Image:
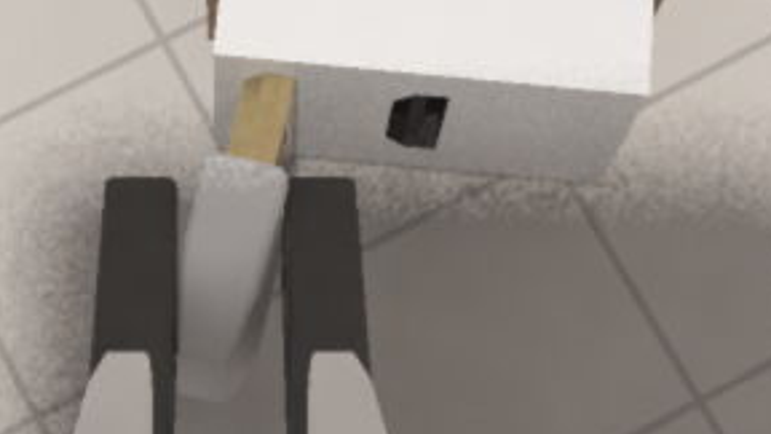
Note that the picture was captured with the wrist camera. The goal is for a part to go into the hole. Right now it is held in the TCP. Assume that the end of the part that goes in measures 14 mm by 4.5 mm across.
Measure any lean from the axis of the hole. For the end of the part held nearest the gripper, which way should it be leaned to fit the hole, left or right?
right

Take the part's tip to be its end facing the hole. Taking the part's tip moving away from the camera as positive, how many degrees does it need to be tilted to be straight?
-7°

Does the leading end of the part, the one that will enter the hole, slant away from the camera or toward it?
away

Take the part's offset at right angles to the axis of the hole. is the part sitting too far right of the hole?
no

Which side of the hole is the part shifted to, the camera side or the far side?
The camera side, 3.2 mm.

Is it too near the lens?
Yes

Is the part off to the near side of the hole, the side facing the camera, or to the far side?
near
